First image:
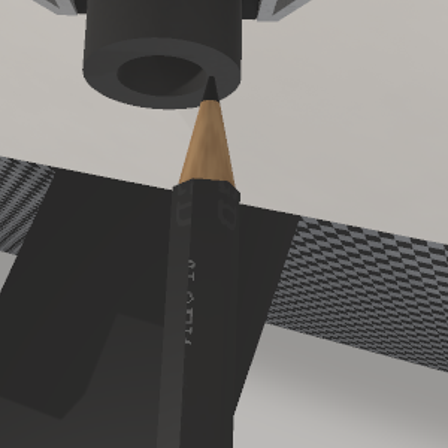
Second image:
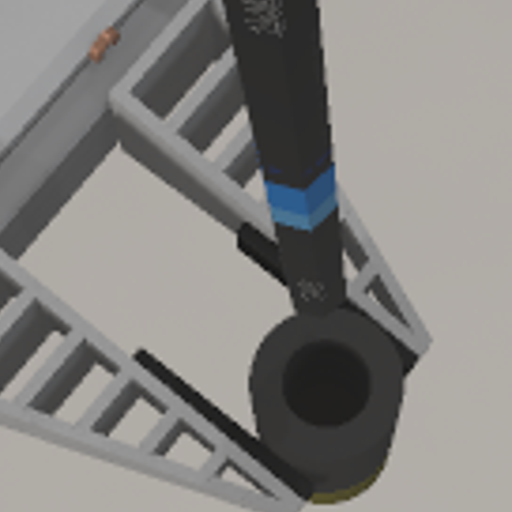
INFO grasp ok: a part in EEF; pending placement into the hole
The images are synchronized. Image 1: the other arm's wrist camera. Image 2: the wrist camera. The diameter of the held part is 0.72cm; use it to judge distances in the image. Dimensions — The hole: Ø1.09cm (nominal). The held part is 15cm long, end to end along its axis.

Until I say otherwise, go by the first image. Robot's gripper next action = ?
Shift the part 5.7 mm left and 5.7 mm away from the camera. Then guide it straight in.
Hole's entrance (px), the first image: (162, 77)
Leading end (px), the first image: (211, 77)
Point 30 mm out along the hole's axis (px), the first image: (152, 330)
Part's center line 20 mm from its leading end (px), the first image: (203, 251)
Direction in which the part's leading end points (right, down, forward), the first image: [0.04, -0.94, 0.33]
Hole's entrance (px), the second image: (326, 383)
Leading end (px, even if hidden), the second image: (320, 313)
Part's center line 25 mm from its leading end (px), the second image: (312, 264)
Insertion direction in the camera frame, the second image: [-0.01, 0.24, 0.97]
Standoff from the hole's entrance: 2.6 mm
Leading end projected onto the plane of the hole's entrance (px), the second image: (320, 318)
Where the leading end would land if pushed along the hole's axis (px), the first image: (212, 56)
